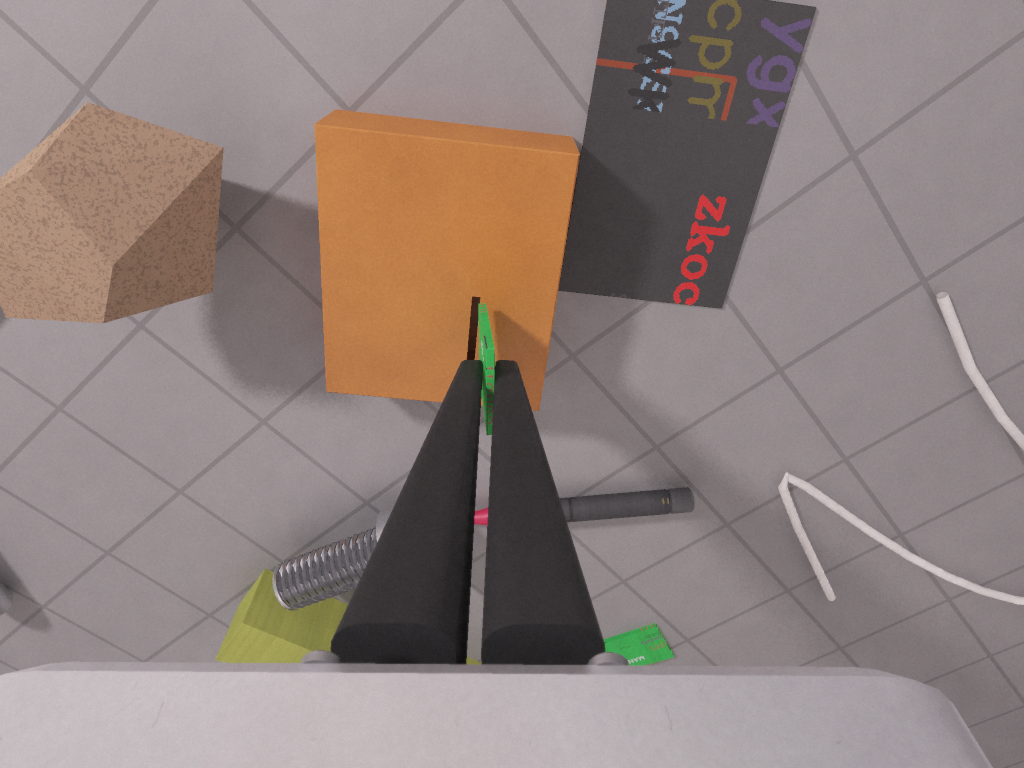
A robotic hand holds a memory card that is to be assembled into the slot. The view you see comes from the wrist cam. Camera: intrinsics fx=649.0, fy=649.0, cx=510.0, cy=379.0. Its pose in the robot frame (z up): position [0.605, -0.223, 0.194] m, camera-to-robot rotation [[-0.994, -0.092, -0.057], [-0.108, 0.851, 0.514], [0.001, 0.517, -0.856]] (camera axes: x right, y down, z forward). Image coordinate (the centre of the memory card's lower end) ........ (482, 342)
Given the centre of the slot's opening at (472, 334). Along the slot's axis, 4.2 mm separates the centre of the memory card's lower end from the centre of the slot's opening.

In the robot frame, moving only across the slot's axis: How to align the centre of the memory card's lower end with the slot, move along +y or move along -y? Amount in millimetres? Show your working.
Move right ≈ -3.0 mm, along [-1.00, 0.00, 0.00]
Move farther from the camera ≈ -0.1 mm, along [0.00, 1.00, 0.00]
y: -3.0 × 0.0 + -0.1 × 1.0 = -0.1 mm
So: 0.1 mm -y
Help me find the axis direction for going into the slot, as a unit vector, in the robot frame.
[0.00, 0.00, -1.00]
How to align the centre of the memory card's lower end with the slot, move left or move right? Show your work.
Leading end at (482, 342), slot at (472, 334)
Gap along the axis ≈ 4.2 mm
Pushed straight in, it lands at (483, 335)
Its miss has a component of 10.3 px right
Scale that way ≈ 3.4 px/mm
Offset = 10.3 / 3.4 = 3.0 mm
So: Left
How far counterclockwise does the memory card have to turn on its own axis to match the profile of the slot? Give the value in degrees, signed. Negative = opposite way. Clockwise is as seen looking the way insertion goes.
-6
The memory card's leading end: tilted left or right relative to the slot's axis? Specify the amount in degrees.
5 degrees left
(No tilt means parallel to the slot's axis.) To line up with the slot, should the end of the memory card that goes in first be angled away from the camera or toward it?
toward
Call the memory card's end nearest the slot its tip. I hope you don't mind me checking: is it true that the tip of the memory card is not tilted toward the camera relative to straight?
Yes
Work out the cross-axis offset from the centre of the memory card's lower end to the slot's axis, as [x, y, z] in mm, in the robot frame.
[3.0, -0.1, 0.0]
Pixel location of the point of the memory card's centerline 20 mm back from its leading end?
(487, 372)
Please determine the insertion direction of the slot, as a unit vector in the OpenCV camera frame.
[0.00, -0.52, 0.86]
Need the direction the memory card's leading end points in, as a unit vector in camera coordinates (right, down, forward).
[-0.10, -0.44, 0.89]
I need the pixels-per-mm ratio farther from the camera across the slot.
3.0
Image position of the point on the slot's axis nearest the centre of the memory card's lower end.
(472, 341)
